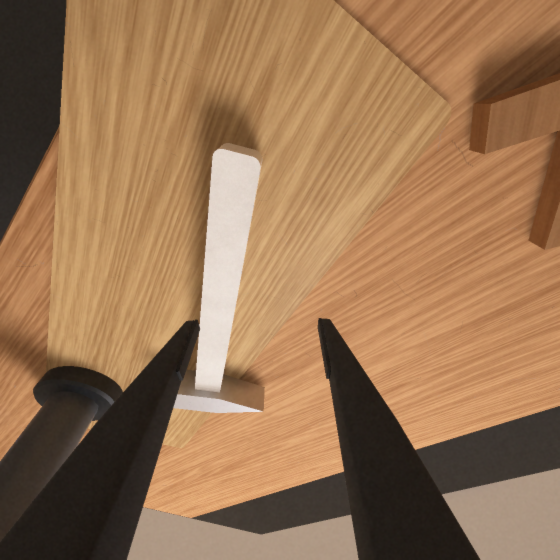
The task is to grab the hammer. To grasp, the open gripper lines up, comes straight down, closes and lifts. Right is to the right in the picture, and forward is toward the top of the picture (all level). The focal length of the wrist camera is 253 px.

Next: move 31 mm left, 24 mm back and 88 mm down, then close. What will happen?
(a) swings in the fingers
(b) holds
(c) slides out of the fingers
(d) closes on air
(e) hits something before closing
a
